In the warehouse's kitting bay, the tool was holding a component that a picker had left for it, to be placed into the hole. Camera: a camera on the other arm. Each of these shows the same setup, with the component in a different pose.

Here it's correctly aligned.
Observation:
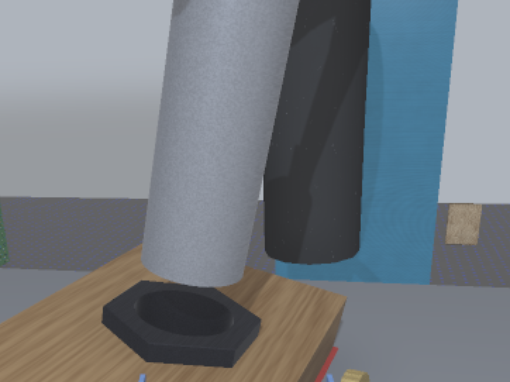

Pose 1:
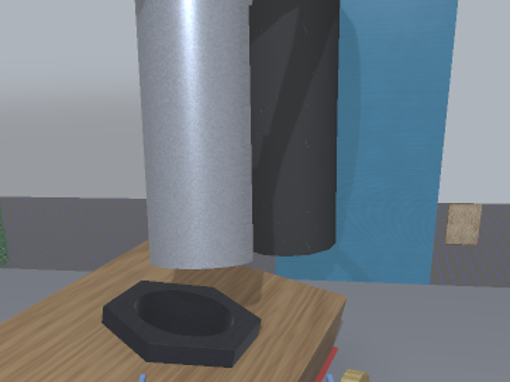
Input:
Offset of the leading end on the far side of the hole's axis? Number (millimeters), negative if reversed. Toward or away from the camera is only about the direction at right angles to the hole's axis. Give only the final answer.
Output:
+3
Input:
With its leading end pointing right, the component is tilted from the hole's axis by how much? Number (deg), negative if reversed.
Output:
+11.8
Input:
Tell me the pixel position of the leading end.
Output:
(201, 260)
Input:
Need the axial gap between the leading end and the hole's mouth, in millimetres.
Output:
21 mm

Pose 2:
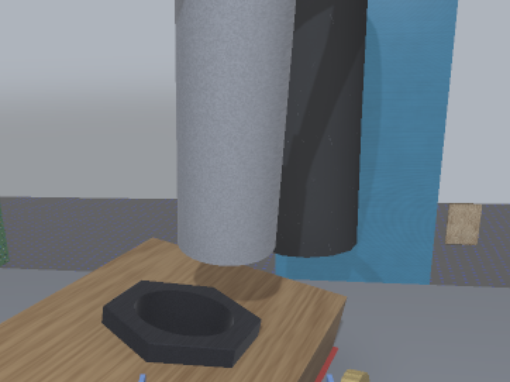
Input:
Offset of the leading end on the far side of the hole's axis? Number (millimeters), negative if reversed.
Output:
+18
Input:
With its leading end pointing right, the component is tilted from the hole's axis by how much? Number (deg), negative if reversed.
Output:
+7.9
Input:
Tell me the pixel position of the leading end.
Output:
(226, 241)
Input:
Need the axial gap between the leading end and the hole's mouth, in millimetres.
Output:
25 mm

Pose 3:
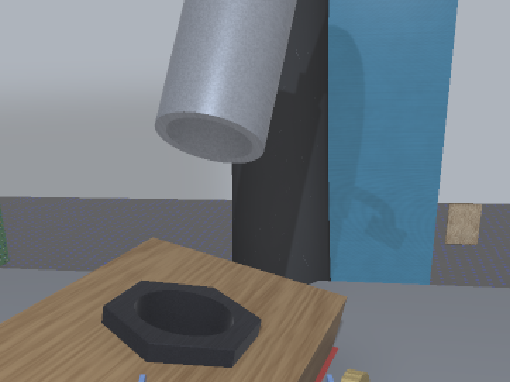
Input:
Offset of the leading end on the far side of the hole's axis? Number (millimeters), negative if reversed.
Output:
+3
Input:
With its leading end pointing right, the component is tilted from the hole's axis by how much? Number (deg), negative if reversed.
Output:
-3.4
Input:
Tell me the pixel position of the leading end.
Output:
(209, 139)
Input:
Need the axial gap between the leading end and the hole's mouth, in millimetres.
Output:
66 mm

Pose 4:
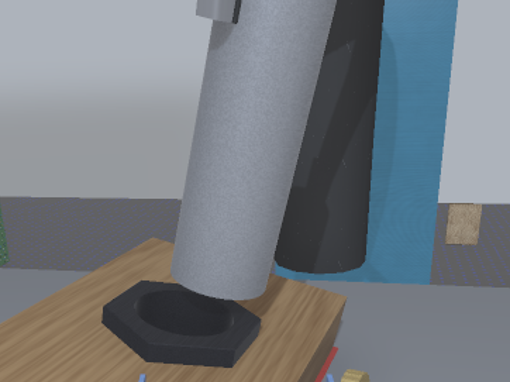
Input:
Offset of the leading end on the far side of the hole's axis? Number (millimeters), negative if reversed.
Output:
+13
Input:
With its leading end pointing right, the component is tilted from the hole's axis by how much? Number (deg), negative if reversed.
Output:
-1.1
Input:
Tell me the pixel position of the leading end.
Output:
(218, 278)
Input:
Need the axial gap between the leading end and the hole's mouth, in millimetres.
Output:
11 mm

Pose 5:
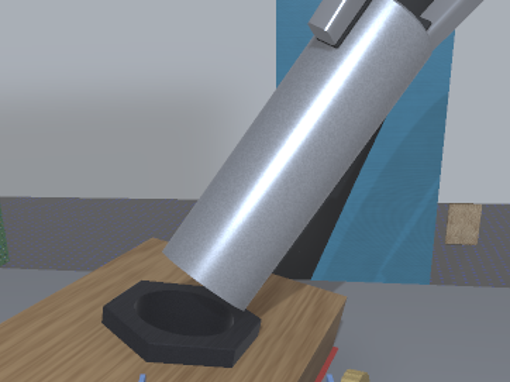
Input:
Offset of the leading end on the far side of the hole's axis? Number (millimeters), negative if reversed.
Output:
+4
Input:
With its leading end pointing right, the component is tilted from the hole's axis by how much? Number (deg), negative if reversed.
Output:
-25.9
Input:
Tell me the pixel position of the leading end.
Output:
(203, 280)
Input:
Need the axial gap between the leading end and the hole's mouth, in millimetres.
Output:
13 mm

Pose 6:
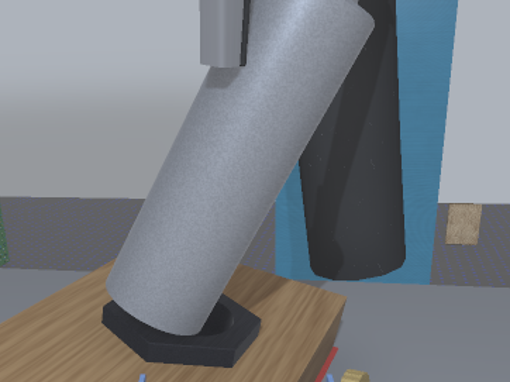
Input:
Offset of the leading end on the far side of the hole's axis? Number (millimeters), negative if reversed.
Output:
-12
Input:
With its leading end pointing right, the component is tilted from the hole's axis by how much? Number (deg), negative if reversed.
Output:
-18.2
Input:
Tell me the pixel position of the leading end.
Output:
(154, 303)
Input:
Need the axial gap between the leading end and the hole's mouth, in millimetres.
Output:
7 mm

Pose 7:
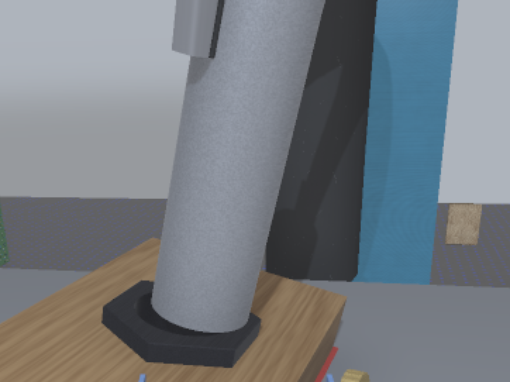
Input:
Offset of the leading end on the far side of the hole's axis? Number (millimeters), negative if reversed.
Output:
+4
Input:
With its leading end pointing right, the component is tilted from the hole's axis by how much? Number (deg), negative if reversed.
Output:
-1.2
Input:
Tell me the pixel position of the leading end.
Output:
(200, 308)
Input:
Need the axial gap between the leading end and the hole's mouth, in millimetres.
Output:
1 mm
